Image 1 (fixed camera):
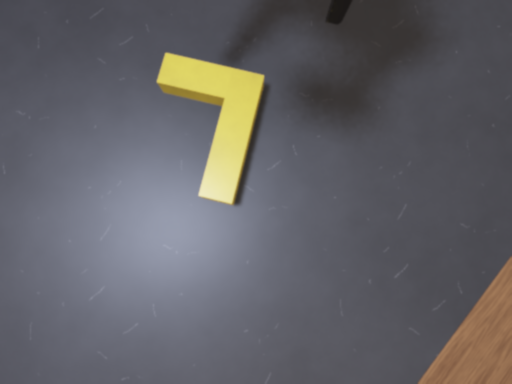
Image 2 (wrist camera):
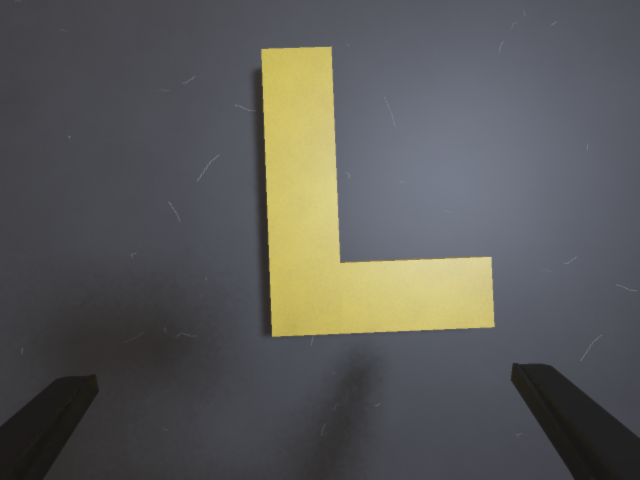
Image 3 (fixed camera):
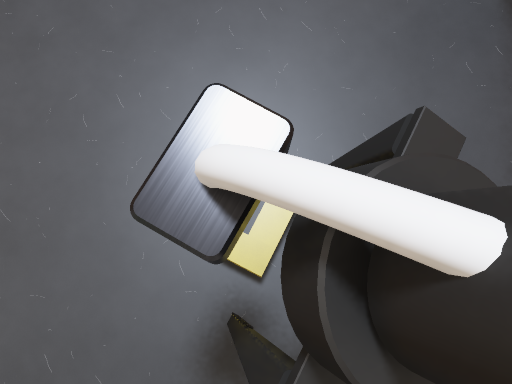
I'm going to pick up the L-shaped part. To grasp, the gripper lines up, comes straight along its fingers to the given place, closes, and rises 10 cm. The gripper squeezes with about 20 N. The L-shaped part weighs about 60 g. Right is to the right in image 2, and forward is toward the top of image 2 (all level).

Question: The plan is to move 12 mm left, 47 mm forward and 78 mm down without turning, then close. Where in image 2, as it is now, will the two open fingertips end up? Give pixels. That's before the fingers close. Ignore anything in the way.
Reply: (156, 197) and (394, 192)

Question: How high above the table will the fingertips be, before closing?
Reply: 12 mm

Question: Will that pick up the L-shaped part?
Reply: Yes.
